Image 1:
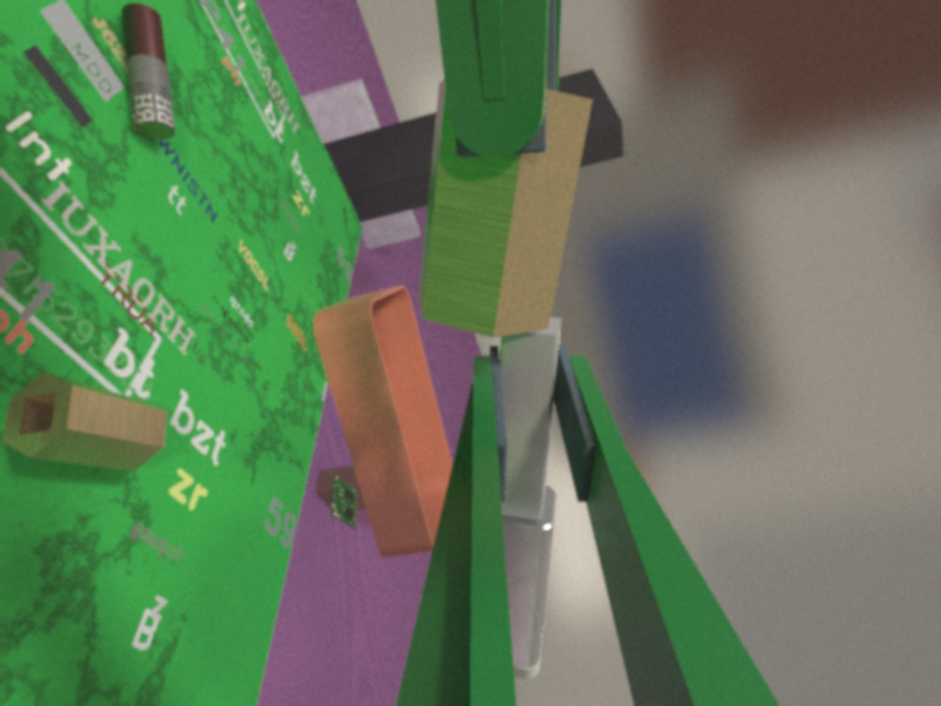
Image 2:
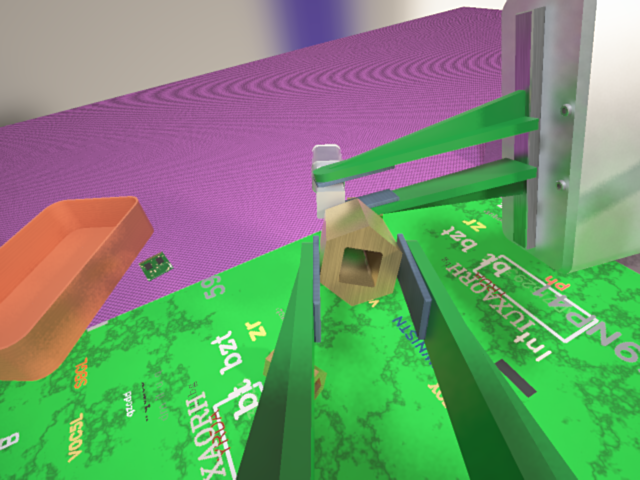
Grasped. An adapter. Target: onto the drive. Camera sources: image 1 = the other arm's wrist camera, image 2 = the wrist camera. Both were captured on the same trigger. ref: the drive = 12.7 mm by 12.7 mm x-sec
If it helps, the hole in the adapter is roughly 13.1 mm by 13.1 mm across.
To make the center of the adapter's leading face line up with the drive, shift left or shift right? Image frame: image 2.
Left

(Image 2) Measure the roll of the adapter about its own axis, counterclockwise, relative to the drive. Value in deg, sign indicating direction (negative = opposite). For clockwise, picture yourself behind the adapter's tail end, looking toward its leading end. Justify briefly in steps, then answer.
Across its leading end, its midline runs from [322, 225] to [378, 234]
Matched to the drive, that would run from [322, 230] to [379, 229]
So it's rolled about 10° clockwise
Final answer: -10

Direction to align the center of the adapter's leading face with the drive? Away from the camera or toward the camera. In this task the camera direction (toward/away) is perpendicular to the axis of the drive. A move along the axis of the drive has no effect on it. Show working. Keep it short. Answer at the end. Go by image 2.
Image 2: leading end at [350, 230], drive at [330, 205]
Image 1: leading end at [480, 312], drive at [532, 323]
Let g be the gap along the axis, d the offset away from image 2's camera, and s the offset to the right in image 2
s ≈ 7.1 mm
In image 2 it looks 11.9 mm out along the axis: 0.32 g + 0.94 d - 0.06 s = 11.9
In image 1 it looks 1.6 mm out along the axis: 0.95 g - 0.02 d - 0.31 s = 1.6
Solving: g = 4.2 mm, d = 11.7 mm
Final answer: Toward

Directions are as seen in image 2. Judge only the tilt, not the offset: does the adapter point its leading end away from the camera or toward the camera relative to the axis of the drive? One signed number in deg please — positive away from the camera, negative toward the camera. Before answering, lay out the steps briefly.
Leading end at [350, 230]
30 mm back along its center line: [356, 253]
If it were straight, that would be at [357, 261]
The difference has a component of 7.0 px toward the camera
At about 2.38 px/mm, that's 7.0 / 2.38 = 2.9 mm
Its tail end leans asin(2.9 / 30) = 6° that way, so its leading end points away from the camera
Final answer: 6
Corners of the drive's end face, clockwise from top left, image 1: [508, 313], [561, 318], [559, 335], [500, 330]
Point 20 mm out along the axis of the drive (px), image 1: [539, 235]
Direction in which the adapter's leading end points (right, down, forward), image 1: [-0.13, 0.92, 0.37]
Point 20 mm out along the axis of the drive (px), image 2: [332, 221]
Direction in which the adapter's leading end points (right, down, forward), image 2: [0.01, -0.32, 0.95]
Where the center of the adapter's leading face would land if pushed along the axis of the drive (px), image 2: [350, 226]
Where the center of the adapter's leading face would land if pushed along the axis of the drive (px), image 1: [480, 331]
